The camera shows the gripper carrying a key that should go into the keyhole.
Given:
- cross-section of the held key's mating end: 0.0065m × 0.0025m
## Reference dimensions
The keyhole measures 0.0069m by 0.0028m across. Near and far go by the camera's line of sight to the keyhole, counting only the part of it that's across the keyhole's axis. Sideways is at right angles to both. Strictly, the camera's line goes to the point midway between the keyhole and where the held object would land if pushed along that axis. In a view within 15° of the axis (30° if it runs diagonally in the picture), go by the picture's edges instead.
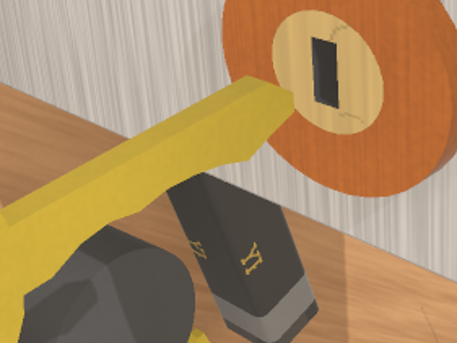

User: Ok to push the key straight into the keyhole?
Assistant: Yes. It's lined up and straight, so slide it straight in.
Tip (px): [282, 98]
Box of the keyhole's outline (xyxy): [311, 36, 339, 109]
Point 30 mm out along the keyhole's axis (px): [81, 211]

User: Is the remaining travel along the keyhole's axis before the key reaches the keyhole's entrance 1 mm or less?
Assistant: No
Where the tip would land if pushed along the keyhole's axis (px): [326, 73]
